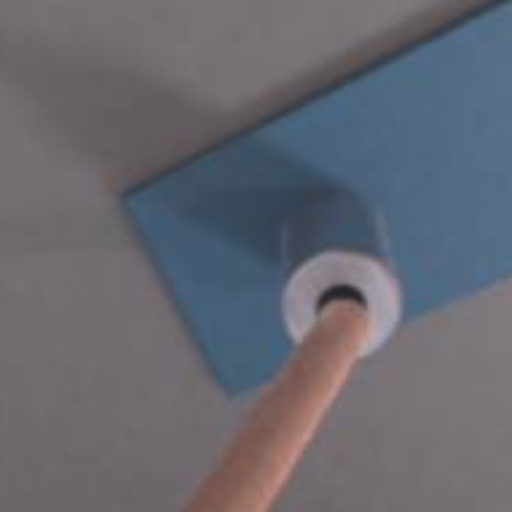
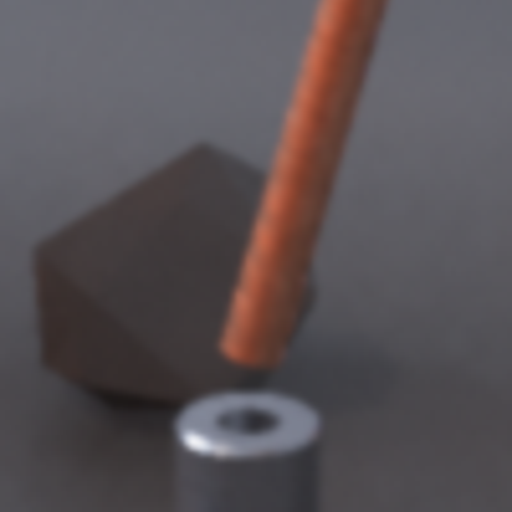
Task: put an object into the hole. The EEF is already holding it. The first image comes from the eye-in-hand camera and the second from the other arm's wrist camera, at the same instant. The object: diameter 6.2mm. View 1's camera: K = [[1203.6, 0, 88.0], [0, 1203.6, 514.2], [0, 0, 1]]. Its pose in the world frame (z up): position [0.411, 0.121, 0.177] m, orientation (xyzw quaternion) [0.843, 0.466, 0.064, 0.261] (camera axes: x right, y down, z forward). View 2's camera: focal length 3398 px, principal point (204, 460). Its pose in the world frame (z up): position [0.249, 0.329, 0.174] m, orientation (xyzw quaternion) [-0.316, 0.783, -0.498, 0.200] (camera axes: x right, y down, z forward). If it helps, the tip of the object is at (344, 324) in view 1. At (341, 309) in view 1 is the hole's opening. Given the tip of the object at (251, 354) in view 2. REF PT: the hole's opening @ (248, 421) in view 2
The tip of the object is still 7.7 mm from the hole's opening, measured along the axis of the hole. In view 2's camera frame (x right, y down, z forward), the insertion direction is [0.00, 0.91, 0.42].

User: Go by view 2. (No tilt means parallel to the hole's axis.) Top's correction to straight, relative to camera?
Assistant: 4° toward the camera.
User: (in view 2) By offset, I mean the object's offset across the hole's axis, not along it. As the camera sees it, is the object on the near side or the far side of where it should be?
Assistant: the near side
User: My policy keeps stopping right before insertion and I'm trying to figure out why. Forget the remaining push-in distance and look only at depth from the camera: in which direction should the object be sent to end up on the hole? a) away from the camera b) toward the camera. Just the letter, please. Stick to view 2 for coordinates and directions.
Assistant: a
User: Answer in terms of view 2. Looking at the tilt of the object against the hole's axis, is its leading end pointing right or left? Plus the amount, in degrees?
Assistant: Left, 15°
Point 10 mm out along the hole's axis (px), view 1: (345, 339)
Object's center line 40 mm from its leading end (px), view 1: (244, 478)
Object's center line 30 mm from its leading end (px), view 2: (334, 70)
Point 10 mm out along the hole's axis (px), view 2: (249, 329)
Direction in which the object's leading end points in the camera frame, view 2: [-0.26, 0.90, 0.35]
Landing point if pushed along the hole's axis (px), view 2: (250, 424)
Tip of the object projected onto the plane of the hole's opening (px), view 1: (341, 302)
